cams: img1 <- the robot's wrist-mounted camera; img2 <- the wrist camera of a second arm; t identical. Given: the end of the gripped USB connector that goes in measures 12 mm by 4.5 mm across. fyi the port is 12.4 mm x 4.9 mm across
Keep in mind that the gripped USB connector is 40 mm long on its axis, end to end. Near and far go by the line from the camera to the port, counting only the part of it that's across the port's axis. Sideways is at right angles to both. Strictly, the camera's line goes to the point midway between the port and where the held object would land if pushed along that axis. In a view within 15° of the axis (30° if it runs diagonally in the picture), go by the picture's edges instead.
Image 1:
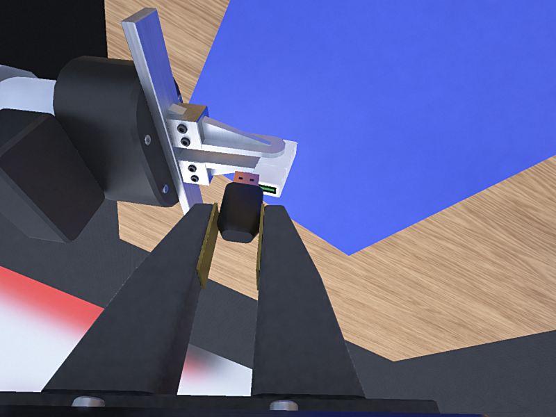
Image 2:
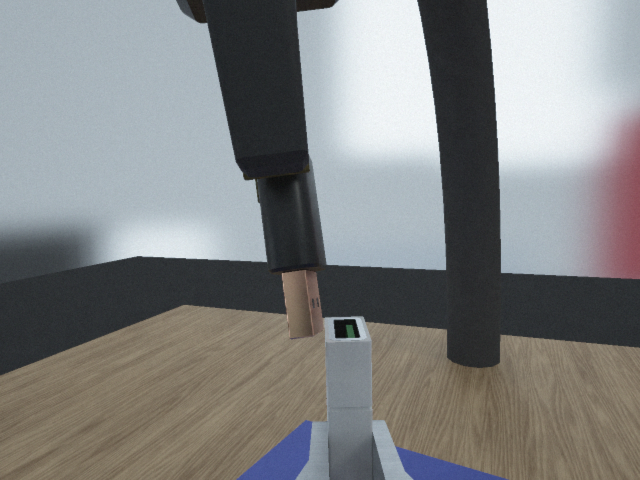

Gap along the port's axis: 1.7 mm
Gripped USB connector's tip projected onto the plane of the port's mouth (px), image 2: (308,343)
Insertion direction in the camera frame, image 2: [0.03, 0.99, 0.12]

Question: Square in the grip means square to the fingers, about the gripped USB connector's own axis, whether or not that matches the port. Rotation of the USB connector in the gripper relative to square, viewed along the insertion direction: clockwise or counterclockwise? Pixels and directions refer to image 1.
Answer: Clockwise

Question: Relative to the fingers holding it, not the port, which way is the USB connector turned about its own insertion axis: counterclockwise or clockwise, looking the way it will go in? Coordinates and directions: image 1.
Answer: Clockwise

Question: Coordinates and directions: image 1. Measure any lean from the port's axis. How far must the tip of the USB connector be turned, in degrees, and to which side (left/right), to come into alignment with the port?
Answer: 11.1 degrees, right
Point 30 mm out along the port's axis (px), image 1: (244,233)

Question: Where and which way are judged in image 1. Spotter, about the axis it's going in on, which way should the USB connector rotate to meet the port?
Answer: Counterclockwise

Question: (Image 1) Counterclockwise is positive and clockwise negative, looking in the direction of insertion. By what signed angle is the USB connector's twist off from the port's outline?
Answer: -7.7°
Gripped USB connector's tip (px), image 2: (308,334)
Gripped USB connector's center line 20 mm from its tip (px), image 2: (294,230)
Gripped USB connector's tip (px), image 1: (247,176)
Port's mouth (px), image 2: (346,328)
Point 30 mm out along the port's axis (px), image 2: (343,182)

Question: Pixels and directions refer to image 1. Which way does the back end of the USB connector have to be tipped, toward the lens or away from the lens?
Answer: Away from the lens
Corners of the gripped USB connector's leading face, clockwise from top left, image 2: (289,339), (302,333), (324,330), (314,336)
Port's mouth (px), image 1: (264,188)

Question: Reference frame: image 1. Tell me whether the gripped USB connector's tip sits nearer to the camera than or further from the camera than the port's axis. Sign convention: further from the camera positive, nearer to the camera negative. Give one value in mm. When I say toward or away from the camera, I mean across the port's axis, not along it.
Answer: -4.3
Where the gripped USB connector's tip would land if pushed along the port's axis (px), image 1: (248,173)

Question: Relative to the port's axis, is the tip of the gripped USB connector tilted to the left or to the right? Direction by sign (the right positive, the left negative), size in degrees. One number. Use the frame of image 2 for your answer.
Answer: 6.5

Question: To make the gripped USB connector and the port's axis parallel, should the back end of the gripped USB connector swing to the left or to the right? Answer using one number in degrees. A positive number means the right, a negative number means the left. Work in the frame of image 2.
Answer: 6.5
